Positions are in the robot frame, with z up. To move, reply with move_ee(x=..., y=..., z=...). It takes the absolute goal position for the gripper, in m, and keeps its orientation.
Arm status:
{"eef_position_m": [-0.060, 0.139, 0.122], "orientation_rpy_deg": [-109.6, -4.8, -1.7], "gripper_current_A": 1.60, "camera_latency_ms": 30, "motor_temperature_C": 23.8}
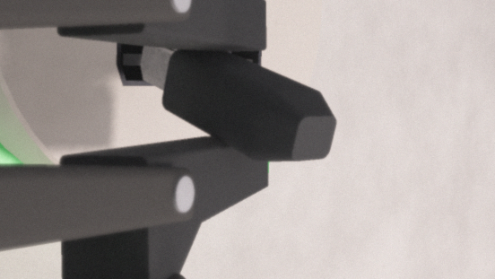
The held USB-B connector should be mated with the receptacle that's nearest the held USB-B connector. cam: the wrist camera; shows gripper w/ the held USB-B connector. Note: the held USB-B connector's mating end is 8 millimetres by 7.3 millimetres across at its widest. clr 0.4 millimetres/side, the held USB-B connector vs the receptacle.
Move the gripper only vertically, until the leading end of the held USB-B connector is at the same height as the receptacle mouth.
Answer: move_ee(x=-0.060, y=0.139, z=0.116)

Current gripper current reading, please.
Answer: 1.60 A
